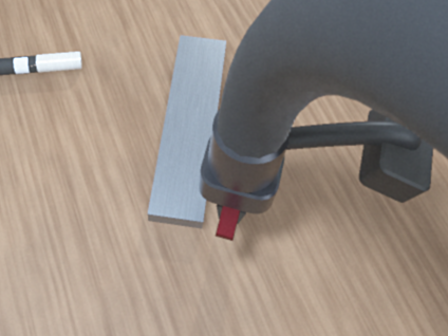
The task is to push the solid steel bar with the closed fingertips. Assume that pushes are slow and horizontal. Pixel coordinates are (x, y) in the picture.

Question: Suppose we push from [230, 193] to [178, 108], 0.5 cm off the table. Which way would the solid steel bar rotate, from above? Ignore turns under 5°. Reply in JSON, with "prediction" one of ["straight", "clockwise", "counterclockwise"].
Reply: {"prediction": "clockwise"}
